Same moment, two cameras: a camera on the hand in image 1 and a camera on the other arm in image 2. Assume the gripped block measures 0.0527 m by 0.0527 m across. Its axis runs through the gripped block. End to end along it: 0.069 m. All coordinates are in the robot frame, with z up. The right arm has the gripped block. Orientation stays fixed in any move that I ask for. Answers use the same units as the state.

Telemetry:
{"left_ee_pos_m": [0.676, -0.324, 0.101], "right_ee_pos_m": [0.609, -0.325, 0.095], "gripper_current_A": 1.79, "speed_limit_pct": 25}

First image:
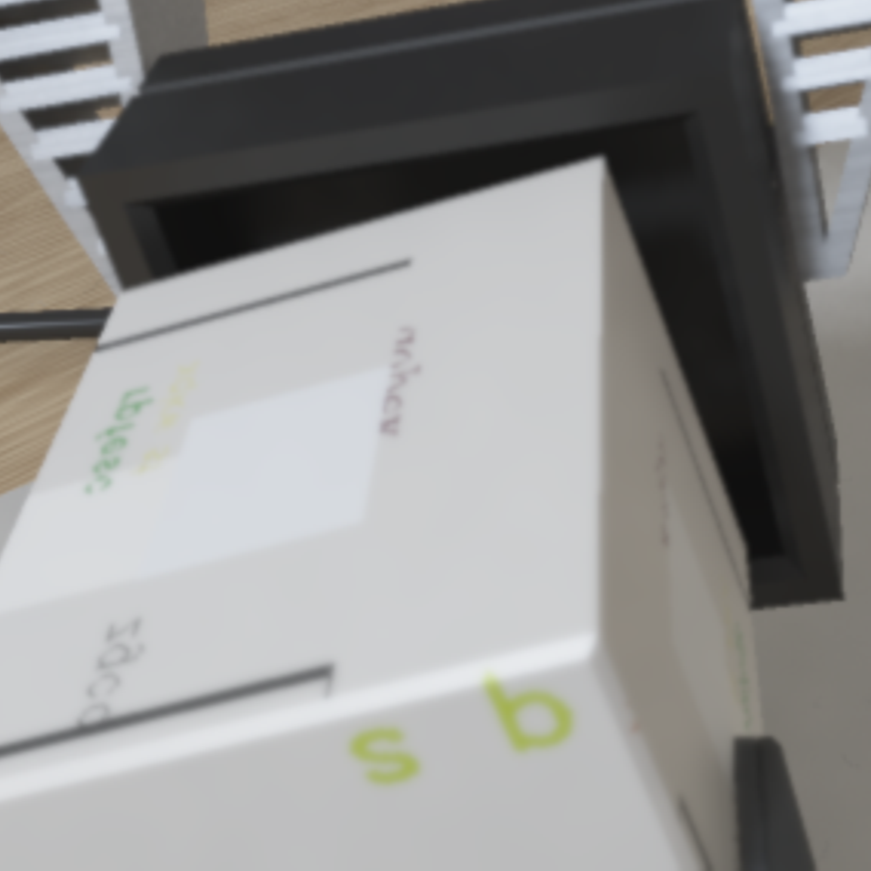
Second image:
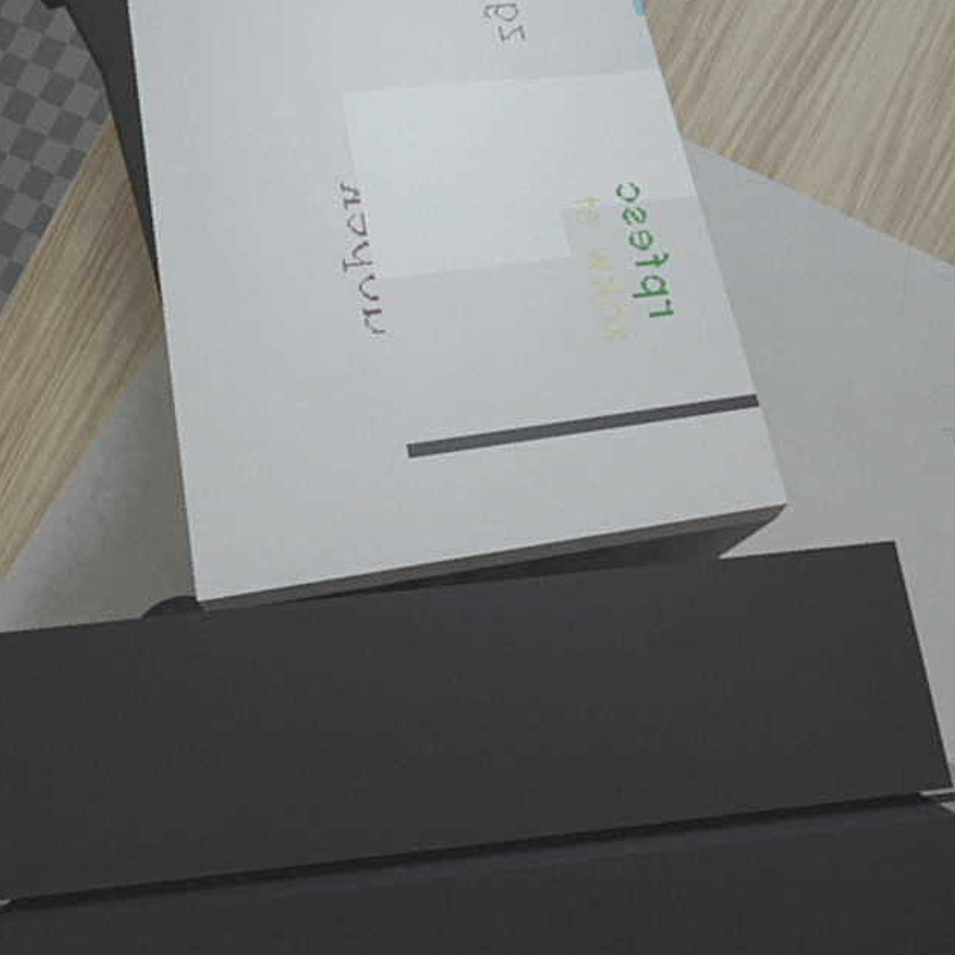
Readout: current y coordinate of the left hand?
-0.324 m

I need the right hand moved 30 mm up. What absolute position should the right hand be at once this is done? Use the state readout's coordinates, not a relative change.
[0.609, -0.325, 0.125]
